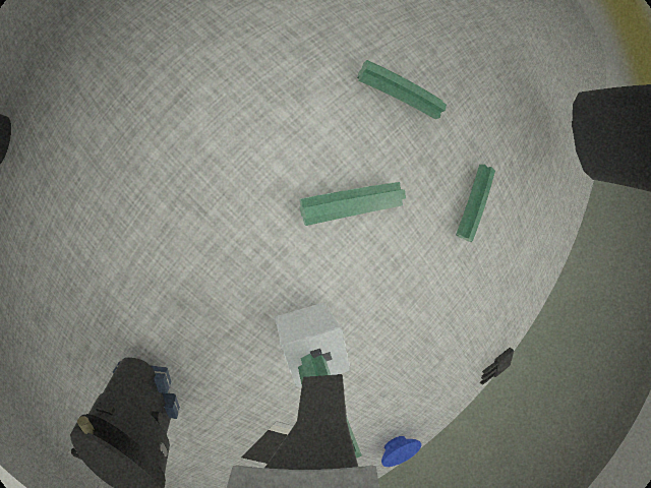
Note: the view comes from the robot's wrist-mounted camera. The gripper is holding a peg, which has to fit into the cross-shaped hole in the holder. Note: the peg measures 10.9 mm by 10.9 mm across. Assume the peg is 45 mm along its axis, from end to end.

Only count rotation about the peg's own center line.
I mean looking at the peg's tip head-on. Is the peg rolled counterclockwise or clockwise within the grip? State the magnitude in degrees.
clockwise, 22°

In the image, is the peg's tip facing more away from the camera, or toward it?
away

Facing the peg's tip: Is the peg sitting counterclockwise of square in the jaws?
no

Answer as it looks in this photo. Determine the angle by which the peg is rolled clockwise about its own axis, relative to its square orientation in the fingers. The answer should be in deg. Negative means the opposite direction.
-22
